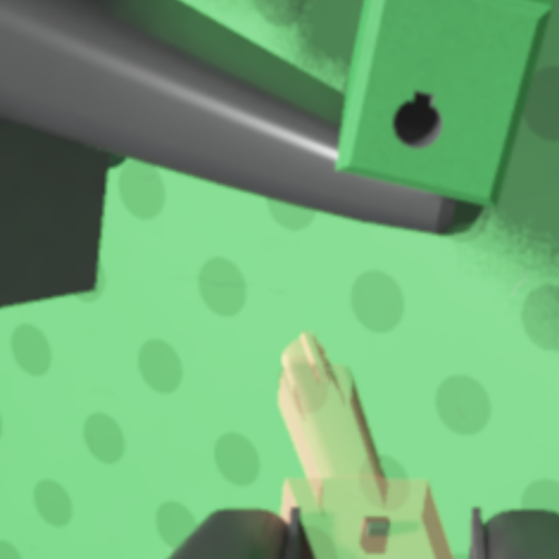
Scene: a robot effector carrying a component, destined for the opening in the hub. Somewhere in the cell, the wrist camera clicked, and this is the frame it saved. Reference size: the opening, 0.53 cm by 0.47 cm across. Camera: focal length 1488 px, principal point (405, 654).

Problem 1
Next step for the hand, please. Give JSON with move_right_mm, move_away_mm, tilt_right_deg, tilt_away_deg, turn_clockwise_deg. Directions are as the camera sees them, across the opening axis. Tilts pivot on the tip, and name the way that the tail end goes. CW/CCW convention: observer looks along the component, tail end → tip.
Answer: {"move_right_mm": 9.0, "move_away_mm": -13.8, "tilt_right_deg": -13, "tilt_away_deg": -1, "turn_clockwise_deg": 5}
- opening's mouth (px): (417, 123)
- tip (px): (304, 357)
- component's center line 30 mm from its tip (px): (368, 535)
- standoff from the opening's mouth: 28 mm
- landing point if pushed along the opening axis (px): (321, 244)
